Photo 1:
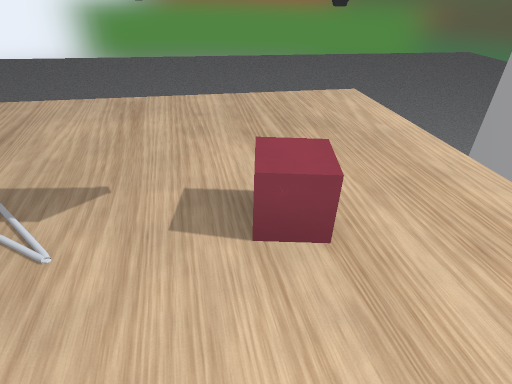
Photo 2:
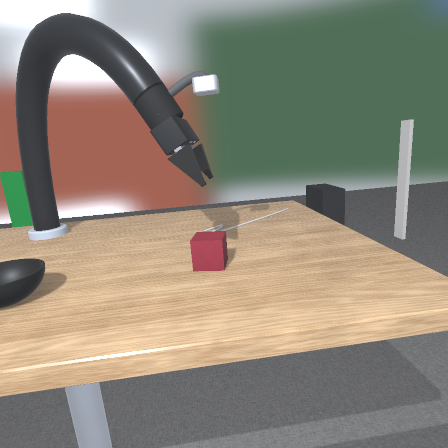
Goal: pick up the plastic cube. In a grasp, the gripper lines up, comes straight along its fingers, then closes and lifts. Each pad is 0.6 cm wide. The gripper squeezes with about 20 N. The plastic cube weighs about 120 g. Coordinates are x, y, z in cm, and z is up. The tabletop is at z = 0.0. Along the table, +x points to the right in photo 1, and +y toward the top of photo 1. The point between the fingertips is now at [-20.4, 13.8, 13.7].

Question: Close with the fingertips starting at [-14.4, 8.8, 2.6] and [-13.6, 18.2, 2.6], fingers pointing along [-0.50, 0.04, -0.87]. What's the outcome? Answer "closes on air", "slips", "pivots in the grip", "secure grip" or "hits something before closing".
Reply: slips
